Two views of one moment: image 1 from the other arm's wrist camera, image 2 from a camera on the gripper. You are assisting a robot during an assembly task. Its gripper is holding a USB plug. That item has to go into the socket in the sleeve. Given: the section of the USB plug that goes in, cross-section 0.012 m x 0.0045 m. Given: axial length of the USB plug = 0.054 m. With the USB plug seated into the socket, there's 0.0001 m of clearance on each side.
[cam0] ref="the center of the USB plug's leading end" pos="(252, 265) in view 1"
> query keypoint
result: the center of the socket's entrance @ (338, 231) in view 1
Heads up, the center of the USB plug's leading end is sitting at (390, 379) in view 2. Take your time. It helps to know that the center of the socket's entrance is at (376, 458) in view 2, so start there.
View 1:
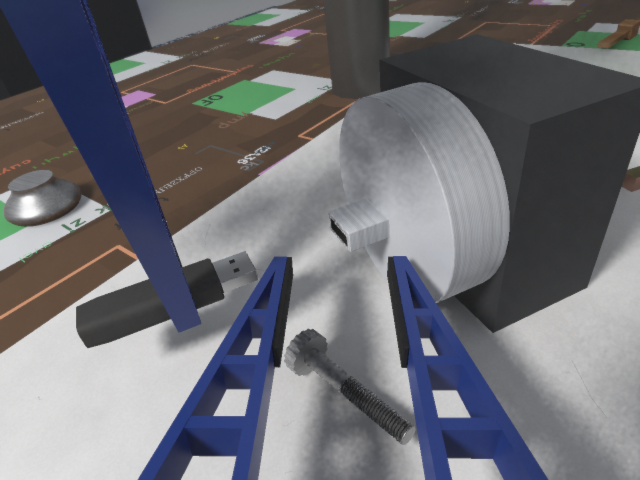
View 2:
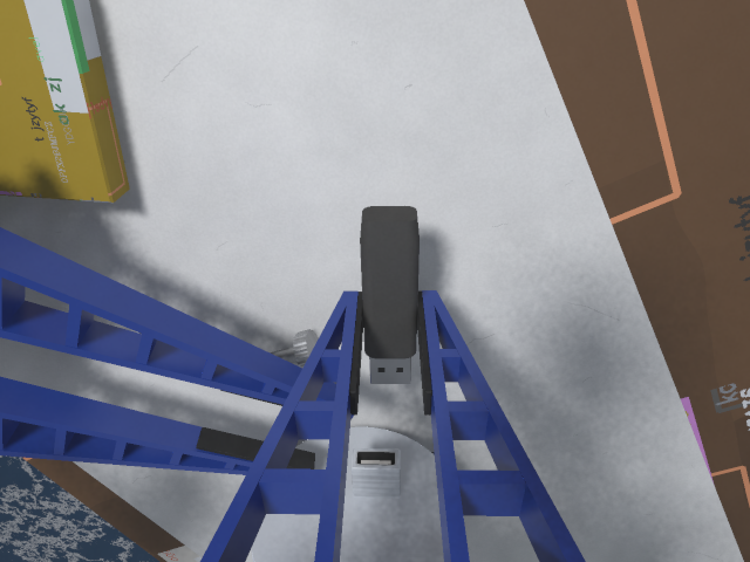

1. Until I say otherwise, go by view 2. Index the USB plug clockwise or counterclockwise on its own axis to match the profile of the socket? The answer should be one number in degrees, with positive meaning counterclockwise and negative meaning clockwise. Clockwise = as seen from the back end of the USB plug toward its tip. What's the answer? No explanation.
-1

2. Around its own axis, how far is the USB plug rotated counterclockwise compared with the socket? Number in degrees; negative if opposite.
1

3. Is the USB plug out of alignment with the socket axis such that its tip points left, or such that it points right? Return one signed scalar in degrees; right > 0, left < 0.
0

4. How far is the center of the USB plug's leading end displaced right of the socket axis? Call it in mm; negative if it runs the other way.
5

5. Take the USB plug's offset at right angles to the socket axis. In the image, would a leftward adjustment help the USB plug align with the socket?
Yes

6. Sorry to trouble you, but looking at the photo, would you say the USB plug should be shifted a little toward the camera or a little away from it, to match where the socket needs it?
toward
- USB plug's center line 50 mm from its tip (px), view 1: (96, 322)
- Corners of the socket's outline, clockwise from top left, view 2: (357, 451), (395, 452), (395, 464), (356, 463)
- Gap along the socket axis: 30 mm
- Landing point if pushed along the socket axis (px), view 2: (391, 447)
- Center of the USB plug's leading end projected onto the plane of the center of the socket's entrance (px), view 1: (333, 235)

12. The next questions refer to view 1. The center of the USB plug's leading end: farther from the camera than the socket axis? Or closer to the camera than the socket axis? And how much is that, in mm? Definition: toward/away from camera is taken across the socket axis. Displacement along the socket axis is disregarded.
Farther, 7 mm

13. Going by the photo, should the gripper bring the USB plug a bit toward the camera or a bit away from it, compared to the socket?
A bit toward the camera, 7 mm.
